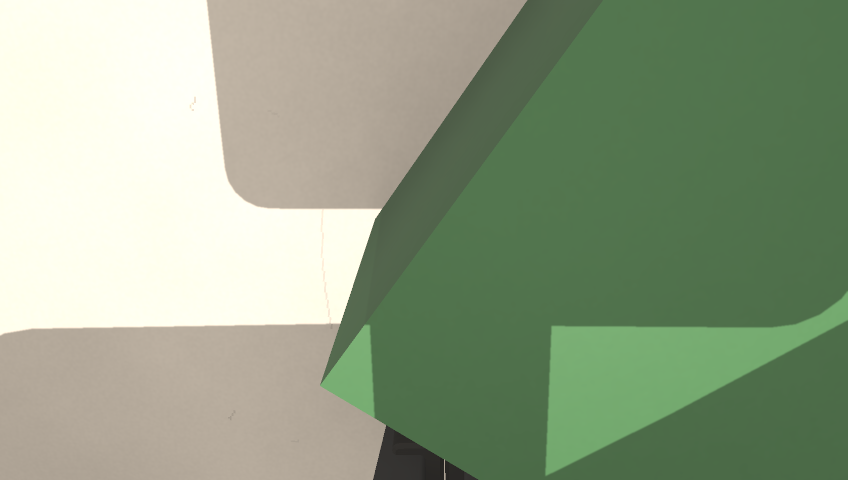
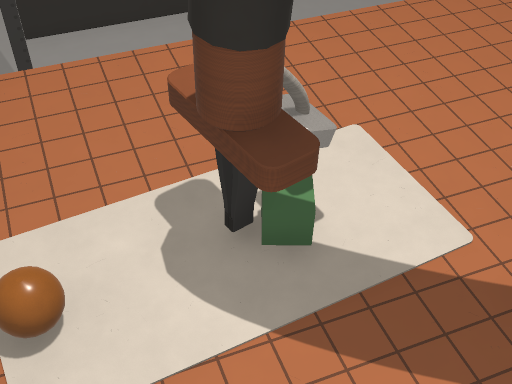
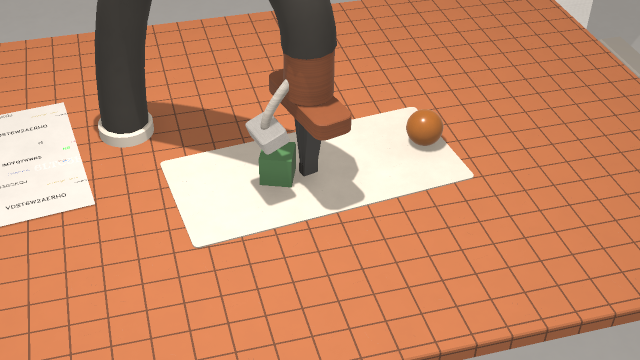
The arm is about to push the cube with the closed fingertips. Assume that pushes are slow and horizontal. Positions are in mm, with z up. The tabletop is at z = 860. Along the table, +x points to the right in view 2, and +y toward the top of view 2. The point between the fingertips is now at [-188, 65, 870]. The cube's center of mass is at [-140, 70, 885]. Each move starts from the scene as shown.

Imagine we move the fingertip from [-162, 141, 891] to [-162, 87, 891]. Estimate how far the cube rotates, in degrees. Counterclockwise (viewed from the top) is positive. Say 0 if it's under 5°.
24

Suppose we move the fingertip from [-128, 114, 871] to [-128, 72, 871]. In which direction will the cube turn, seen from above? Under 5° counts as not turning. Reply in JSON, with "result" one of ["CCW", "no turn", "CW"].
{"result": "CW"}

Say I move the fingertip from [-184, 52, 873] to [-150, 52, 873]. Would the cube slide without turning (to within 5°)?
No

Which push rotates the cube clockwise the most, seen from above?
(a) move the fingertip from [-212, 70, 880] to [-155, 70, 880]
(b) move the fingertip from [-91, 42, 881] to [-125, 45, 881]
(b)

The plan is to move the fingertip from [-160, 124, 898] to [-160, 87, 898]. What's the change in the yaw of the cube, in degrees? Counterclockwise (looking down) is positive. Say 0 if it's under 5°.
24

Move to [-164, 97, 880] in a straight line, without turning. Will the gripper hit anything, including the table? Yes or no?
Yes

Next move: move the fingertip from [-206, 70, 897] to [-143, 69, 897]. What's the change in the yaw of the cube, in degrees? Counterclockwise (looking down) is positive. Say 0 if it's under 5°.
0

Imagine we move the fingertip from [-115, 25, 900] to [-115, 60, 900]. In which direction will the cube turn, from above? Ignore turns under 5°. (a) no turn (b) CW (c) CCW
c

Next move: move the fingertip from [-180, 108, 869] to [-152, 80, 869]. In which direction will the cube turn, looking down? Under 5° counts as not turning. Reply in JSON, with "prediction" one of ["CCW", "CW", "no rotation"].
{"prediction": "no rotation"}

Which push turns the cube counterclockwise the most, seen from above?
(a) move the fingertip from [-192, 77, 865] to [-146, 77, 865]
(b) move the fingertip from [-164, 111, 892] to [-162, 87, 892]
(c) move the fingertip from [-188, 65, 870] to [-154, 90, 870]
(b)
